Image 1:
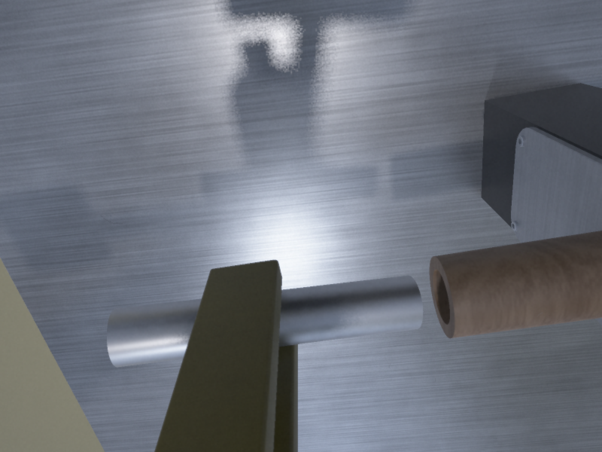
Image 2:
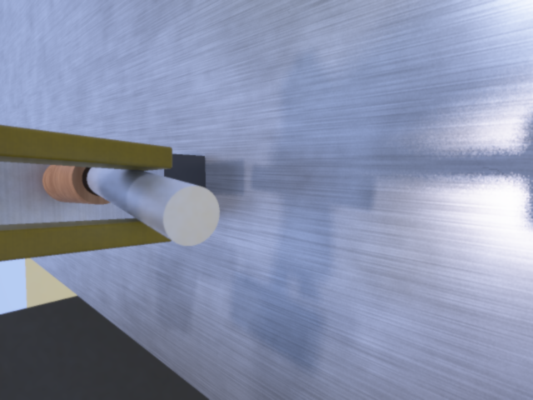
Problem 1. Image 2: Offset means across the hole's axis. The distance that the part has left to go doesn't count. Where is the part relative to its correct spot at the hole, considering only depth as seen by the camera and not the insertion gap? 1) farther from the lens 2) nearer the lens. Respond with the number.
2
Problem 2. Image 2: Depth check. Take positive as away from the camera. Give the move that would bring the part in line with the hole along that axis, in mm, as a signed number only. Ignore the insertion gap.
+0.7
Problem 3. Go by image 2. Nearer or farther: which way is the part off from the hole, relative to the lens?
Nearer
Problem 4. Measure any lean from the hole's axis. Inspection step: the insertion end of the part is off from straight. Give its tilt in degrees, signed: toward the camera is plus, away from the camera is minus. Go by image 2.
-8°
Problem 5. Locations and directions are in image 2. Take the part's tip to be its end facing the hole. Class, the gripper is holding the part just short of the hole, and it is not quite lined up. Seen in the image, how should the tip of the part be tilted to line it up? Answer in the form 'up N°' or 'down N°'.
down 8°
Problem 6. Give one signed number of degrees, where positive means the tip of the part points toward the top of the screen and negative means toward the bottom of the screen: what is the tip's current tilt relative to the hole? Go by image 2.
8
